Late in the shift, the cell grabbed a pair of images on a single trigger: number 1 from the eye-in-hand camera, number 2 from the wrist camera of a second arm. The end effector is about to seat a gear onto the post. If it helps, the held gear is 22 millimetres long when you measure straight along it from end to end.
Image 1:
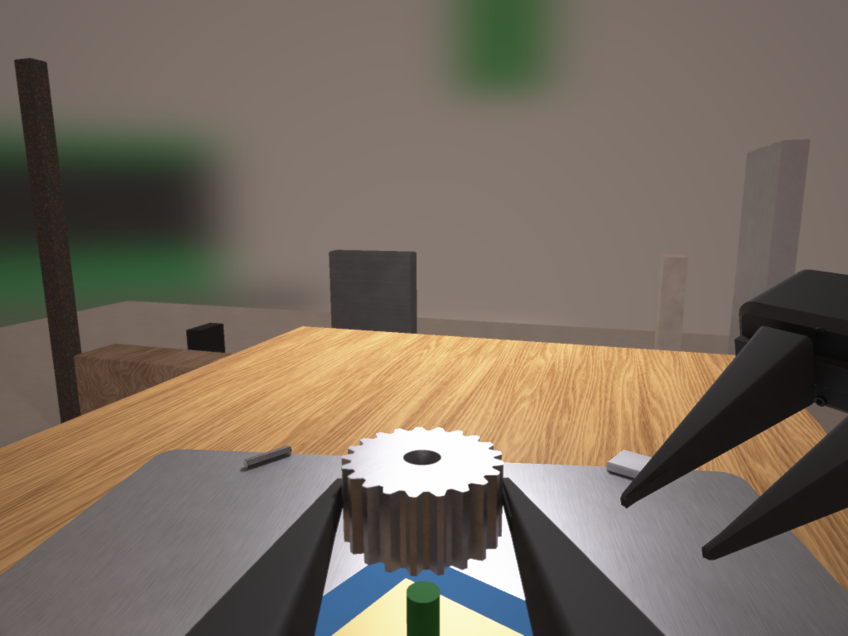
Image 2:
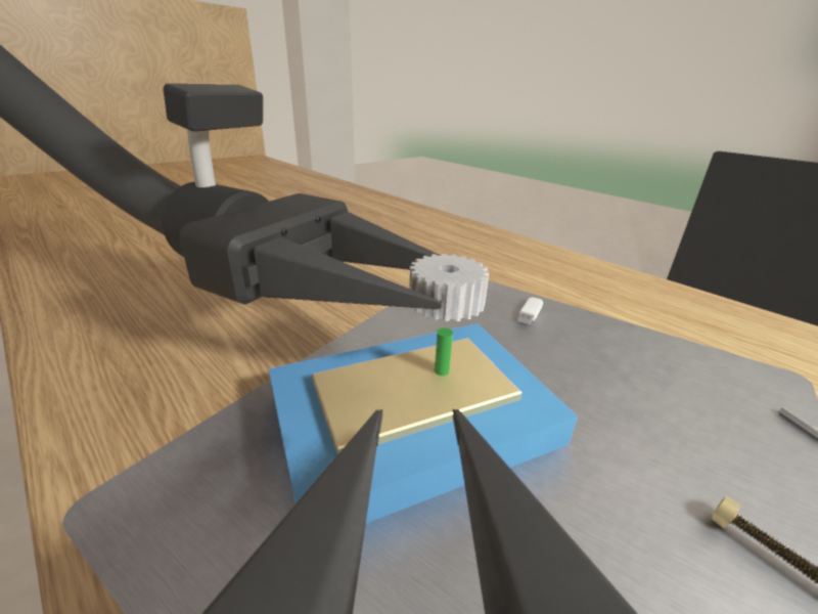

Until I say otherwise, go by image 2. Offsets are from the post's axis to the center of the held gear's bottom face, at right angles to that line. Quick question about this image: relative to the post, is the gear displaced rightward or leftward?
It's displaced leftward.

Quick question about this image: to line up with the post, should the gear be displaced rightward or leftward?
It should be displaced rightward.
